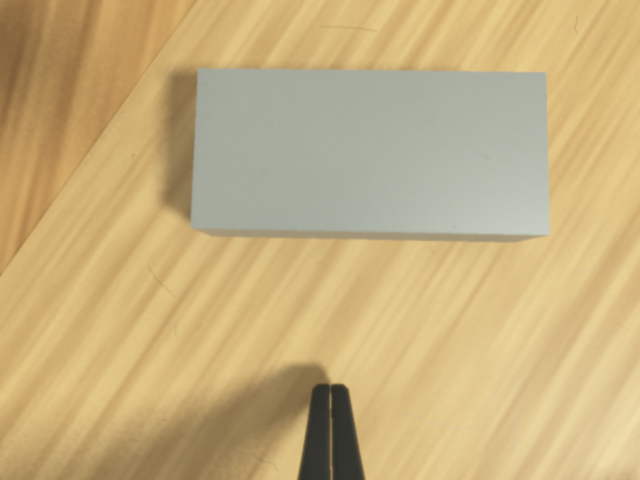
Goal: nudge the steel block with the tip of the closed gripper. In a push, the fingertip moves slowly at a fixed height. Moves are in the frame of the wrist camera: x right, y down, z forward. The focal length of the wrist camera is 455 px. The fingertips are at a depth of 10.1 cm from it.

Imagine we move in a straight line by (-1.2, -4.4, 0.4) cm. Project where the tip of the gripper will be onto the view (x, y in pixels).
(277, 196)

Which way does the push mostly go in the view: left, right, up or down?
up

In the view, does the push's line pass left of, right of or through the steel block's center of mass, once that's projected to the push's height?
Left of it

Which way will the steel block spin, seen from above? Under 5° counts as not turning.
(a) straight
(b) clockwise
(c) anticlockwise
b

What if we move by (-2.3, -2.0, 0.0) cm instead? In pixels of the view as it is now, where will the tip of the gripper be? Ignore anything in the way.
(227, 300)

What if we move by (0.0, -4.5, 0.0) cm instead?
(330, 191)
